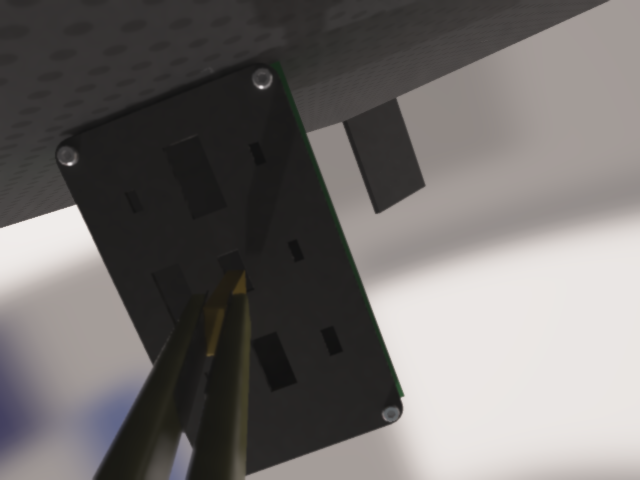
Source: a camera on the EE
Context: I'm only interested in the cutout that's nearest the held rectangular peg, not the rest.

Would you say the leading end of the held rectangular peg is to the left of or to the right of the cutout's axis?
Right
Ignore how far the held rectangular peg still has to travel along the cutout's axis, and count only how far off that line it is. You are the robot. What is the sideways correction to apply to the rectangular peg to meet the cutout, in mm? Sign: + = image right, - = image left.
-0.9 mm
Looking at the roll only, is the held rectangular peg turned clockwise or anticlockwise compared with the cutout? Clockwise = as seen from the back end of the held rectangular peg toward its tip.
Clockwise
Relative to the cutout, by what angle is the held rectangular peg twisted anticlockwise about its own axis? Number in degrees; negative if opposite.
-20
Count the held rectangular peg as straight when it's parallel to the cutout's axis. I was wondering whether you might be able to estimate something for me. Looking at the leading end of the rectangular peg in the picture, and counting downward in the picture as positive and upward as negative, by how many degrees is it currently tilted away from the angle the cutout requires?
-2°
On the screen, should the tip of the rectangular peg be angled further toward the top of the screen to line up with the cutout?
No
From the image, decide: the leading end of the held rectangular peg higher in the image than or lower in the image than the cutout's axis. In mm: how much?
4.9 mm lower
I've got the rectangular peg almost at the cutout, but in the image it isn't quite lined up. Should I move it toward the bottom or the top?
top
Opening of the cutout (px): (235, 273)
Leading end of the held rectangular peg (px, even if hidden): (237, 288)
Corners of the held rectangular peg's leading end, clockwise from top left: (229, 271), (243, 270), (245, 306), (231, 306)
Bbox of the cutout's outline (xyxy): [217, 249, 254, 296]
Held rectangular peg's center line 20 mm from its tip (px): (227, 309)
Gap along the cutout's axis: 2.9 mm
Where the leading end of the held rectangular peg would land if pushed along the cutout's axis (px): (238, 286)
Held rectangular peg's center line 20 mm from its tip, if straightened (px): (226, 306)
